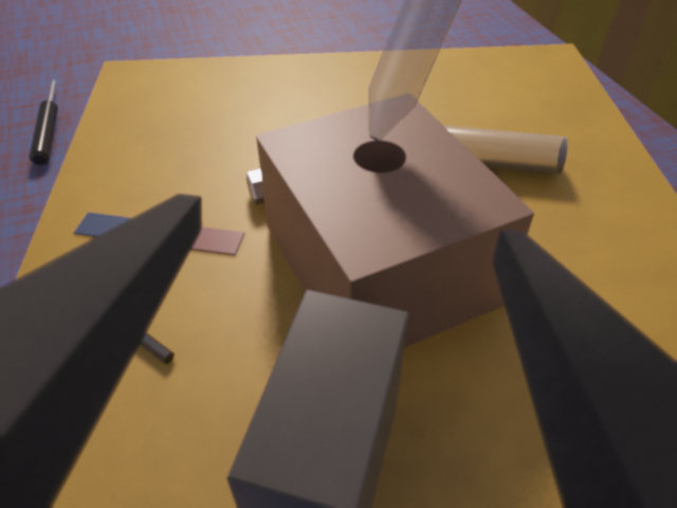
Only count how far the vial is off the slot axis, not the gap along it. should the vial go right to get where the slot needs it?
yes

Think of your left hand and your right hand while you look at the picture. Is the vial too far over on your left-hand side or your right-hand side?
It's too far over on the left-hand side.

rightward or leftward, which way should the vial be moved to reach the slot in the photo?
rightward

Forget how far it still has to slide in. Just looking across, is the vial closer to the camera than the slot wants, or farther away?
farther away

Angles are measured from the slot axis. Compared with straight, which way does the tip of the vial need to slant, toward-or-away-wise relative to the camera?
Away from the camera

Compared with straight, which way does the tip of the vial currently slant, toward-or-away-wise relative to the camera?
Toward the camera

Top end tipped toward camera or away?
away

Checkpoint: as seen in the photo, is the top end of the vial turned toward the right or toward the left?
right
